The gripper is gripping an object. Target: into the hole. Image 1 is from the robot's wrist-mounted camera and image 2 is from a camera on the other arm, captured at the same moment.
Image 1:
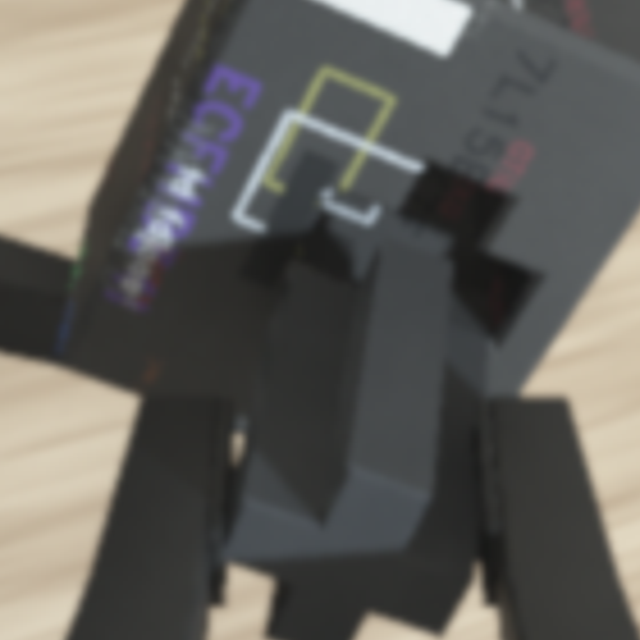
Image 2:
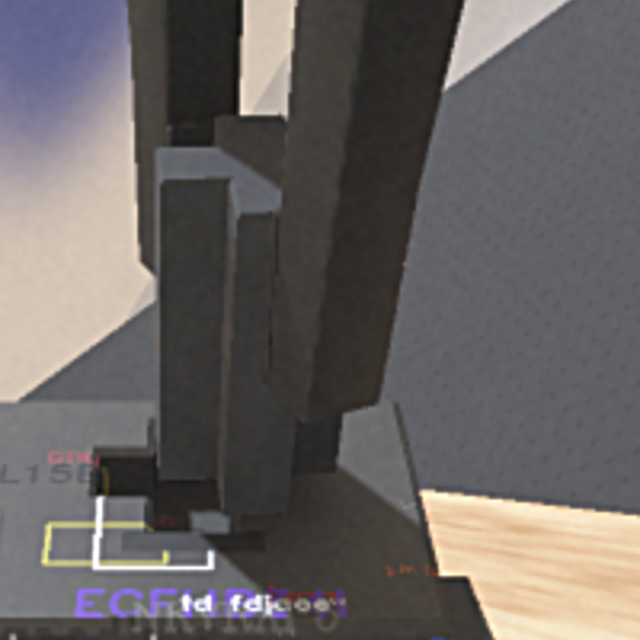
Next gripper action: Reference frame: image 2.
Tilt the object's tail end 6° away from the camera, pivoting on its tip. Turn it 5° clockwise, as seen from its tail end. Move the object 6 mm left and 1 mm away from the camera. Then slide it straight in.
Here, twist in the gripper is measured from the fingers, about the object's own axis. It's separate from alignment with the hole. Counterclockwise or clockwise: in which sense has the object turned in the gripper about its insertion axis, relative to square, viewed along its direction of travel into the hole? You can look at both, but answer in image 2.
Clockwise
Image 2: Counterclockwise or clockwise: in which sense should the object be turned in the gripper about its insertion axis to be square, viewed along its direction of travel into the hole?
Counterclockwise
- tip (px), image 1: (379, 327)
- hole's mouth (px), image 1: (415, 271)
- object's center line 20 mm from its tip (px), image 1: (362, 442)
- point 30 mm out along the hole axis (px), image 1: (426, 453)
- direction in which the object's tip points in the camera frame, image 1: [0.09, -0.55, 0.83]
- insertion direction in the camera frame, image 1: [-0.01, -0.57, 0.82]
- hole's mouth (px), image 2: (191, 471)
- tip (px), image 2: (244, 459)
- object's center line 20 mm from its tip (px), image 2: (252, 319)
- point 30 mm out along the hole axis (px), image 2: (191, 242)
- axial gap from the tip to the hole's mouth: 2 mm
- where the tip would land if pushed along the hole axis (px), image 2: (243, 475)
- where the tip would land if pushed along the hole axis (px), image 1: (379, 315)
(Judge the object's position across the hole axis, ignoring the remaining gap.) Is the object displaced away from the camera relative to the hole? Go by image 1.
Yes
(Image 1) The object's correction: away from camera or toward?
Toward the camera.
